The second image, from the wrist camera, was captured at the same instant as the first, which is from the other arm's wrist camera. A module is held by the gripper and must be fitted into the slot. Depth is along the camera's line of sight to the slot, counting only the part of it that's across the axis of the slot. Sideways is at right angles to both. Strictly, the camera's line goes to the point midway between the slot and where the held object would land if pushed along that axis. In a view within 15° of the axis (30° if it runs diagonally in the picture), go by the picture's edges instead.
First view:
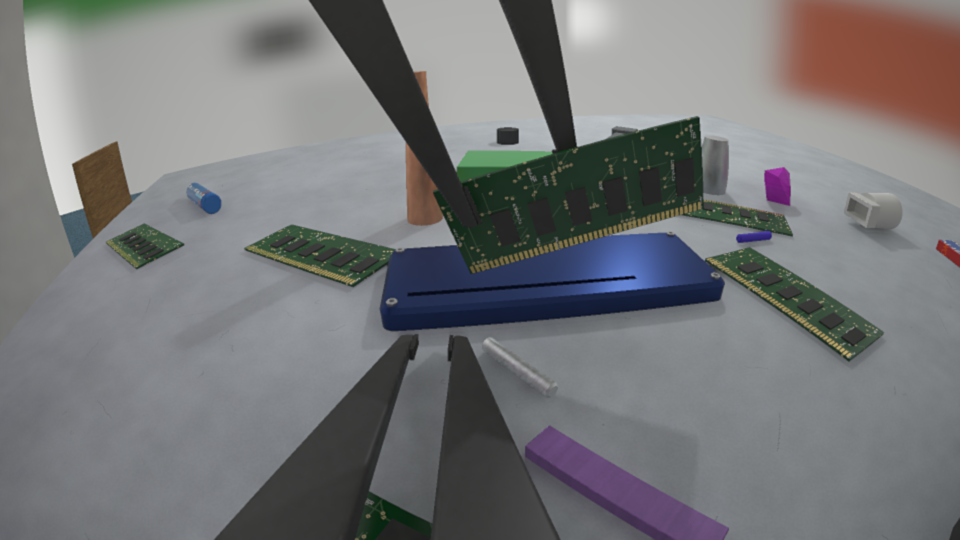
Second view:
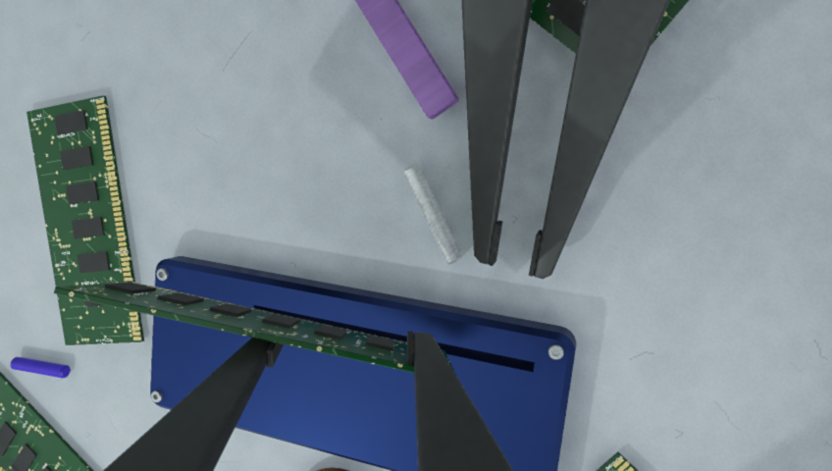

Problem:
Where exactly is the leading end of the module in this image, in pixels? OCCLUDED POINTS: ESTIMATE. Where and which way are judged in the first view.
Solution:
(589, 239)
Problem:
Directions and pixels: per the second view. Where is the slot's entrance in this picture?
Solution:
(383, 336)
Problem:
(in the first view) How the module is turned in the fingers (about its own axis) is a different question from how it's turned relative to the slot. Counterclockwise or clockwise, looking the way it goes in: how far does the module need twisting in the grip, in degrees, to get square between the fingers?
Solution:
counterclockwise, 12 degrees
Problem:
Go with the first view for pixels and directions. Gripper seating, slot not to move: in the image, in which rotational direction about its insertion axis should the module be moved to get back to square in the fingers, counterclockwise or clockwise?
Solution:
Counterclockwise
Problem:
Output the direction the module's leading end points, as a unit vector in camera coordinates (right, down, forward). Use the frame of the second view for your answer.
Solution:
[-0.03, 0.04, 1.00]
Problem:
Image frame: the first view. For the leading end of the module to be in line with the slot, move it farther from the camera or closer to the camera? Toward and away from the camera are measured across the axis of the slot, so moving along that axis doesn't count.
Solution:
farther
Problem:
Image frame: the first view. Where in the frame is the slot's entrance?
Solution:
(526, 286)
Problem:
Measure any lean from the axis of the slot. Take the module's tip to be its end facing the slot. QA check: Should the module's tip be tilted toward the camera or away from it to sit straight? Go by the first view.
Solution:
The tip should be tilted 16° toward the camera.
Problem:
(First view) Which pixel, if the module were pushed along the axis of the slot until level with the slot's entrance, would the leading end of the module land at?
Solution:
(584, 290)
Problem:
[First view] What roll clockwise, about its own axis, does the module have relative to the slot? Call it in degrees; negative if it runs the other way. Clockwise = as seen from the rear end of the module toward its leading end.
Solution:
5
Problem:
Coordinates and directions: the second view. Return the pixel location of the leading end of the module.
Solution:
(287, 318)
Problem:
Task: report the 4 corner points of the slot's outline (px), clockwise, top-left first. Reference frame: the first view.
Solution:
(409, 292), (632, 275), (635, 279), (409, 296)
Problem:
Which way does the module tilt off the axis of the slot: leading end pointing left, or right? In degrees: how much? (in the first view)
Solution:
14 deg right
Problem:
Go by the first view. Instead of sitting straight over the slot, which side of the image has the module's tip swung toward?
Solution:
Right
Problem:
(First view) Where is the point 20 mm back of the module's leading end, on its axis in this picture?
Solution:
(579, 198)
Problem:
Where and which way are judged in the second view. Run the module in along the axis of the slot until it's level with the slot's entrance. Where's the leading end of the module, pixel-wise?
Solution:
(322, 302)
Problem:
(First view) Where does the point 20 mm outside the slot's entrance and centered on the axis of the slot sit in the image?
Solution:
(527, 242)
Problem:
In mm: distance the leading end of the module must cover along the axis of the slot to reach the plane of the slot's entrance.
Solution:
23 mm
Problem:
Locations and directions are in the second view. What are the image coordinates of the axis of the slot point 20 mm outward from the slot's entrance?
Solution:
(360, 353)
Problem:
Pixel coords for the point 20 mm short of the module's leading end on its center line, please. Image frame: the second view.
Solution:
(274, 325)
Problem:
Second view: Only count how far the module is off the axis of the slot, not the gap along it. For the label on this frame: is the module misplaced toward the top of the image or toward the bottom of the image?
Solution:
Top
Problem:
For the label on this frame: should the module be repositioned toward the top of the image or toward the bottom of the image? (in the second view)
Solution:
Bottom
